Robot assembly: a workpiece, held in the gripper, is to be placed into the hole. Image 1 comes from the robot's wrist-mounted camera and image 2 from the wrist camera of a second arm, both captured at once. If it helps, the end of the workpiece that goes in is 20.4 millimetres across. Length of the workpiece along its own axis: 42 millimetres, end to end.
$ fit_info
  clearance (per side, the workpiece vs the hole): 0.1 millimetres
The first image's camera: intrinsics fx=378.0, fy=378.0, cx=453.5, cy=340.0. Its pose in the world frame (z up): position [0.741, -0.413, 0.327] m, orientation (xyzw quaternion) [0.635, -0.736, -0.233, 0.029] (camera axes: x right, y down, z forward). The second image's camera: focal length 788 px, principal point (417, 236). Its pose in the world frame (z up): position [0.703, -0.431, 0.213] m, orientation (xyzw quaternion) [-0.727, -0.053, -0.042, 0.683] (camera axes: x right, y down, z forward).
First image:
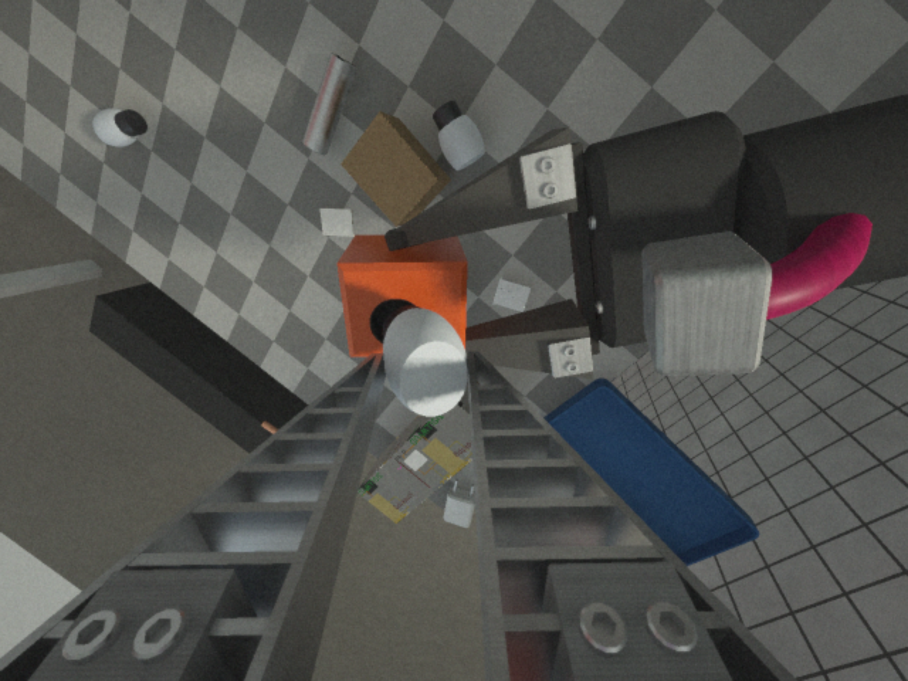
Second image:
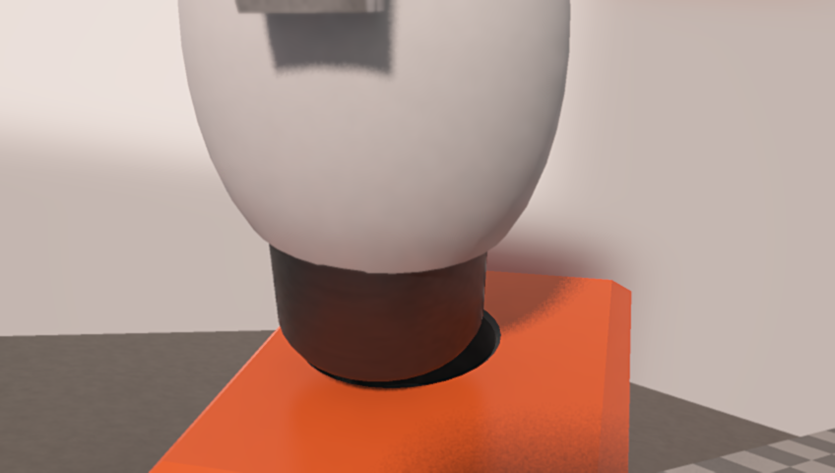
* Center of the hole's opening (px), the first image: (397, 324)
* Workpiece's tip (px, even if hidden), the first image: (408, 330)
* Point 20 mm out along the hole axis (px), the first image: (394, 348)
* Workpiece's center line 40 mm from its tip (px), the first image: (433, 377)
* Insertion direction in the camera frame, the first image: [-0.08, -0.47, 0.88]
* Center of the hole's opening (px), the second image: (400, 333)
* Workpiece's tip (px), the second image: (381, 312)
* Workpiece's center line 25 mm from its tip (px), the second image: (374, 78)
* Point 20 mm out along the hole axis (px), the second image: (391, 153)
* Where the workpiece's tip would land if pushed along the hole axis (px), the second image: (383, 354)
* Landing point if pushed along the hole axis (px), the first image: (408, 324)
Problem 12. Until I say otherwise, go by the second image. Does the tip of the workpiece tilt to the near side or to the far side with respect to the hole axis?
Far side
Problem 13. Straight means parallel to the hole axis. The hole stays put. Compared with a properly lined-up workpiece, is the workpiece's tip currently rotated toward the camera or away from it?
The tip is rotated 13° away from the camera.
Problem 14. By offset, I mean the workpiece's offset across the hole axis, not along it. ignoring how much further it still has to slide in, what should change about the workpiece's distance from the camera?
make it farther
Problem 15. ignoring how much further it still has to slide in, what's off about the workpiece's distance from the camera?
it's too close
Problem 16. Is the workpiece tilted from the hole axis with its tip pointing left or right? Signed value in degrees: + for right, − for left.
-1
